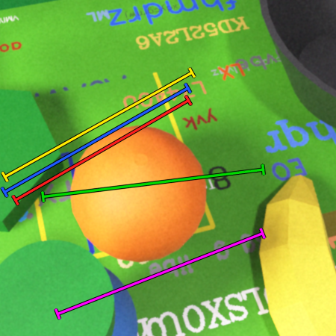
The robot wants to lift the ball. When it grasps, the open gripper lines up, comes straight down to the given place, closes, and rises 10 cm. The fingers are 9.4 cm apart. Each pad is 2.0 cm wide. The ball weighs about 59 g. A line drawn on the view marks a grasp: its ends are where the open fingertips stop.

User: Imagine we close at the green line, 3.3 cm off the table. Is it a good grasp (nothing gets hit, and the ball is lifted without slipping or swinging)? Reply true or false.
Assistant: true
